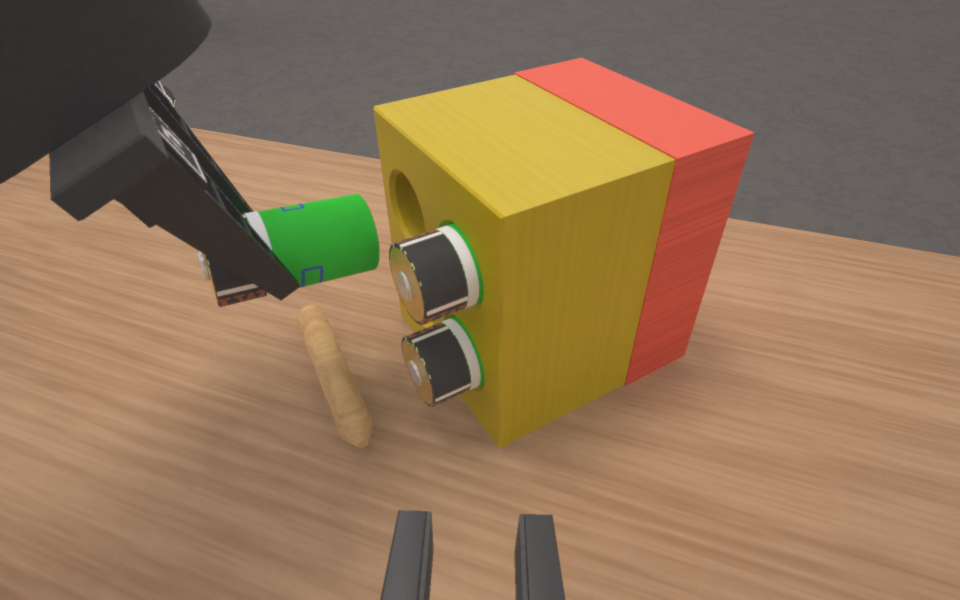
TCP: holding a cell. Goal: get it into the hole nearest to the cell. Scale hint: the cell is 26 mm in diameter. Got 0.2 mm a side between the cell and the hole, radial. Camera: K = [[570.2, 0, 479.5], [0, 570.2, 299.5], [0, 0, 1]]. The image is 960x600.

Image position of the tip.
[365, 232]

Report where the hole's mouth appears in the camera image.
[406, 210]

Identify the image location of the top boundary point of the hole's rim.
[394, 174]

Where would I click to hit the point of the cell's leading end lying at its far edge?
[355, 234]

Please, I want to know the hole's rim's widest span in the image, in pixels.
75 px

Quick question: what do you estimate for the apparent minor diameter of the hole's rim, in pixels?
24 px

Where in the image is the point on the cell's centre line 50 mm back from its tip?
[206, 265]

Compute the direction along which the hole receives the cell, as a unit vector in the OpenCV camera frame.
[0.86, -0.34, 0.38]

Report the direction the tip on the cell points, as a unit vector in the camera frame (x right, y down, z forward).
[0.86, -0.25, 0.44]

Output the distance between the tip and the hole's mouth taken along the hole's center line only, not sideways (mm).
17.8 mm

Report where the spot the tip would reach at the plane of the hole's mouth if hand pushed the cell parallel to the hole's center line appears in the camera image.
[413, 217]

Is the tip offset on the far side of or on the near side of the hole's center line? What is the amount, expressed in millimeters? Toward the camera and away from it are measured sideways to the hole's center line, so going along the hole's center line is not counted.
near side, 4.7 mm

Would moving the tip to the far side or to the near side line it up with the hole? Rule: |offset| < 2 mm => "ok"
far side

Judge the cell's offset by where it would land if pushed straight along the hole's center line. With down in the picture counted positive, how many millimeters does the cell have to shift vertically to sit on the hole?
-2.9 mm

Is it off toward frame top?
No

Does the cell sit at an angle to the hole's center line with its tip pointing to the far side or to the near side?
far side

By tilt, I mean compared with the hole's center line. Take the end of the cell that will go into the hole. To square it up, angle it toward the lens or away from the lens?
Toward the lens

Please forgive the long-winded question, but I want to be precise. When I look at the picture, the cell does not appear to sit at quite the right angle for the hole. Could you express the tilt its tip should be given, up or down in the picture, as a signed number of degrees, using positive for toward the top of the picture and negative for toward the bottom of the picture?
+5.2°

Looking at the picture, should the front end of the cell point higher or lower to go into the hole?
higher
